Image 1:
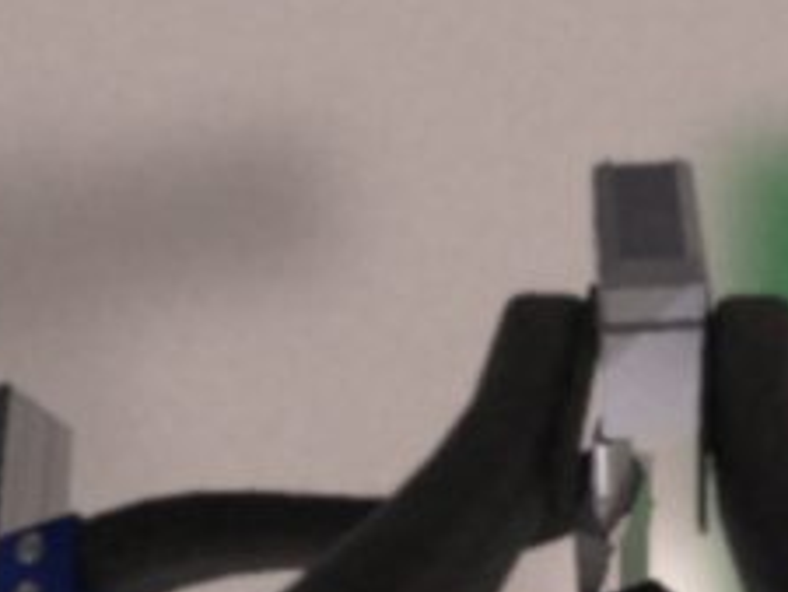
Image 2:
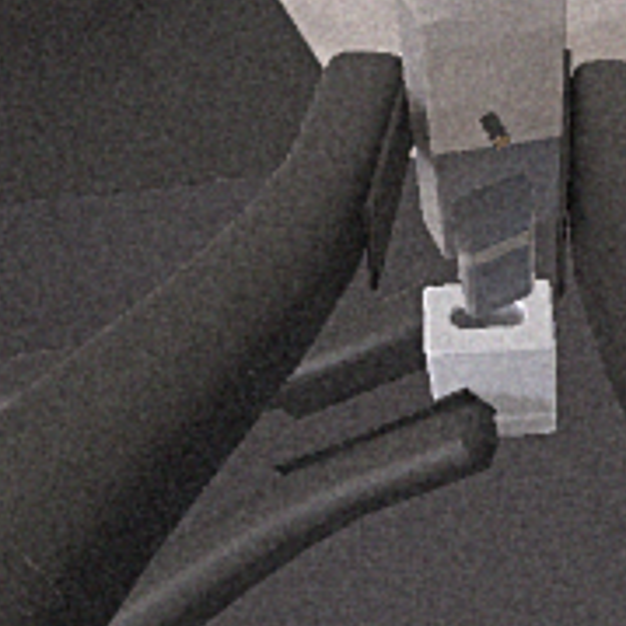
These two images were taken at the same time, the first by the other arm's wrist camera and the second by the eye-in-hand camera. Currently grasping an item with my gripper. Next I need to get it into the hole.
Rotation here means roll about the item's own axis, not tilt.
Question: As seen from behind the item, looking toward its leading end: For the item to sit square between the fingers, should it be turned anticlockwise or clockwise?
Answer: Clockwise
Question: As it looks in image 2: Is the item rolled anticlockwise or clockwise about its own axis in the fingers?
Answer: Anticlockwise
